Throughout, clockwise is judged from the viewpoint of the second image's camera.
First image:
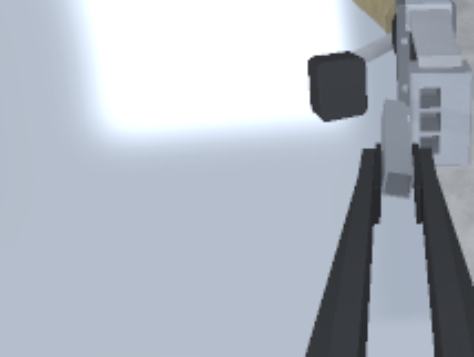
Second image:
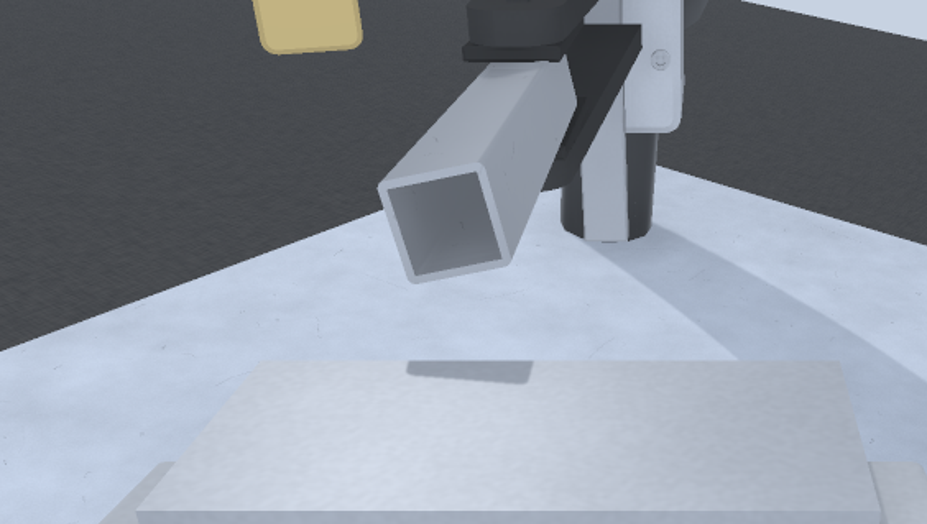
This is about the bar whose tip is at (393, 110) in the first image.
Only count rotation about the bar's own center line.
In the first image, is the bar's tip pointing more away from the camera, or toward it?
away

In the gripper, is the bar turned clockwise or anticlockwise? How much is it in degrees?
11° anticlockwise
